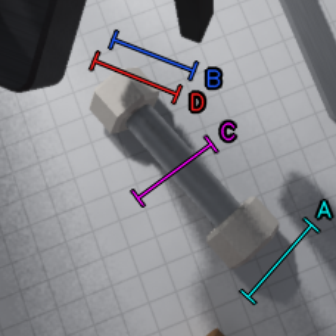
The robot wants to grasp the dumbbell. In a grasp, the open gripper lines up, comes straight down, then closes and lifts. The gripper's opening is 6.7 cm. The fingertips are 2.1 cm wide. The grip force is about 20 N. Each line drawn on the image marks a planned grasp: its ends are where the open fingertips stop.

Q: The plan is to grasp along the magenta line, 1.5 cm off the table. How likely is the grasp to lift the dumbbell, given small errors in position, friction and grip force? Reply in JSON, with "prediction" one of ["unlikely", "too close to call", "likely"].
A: {"prediction": "likely"}
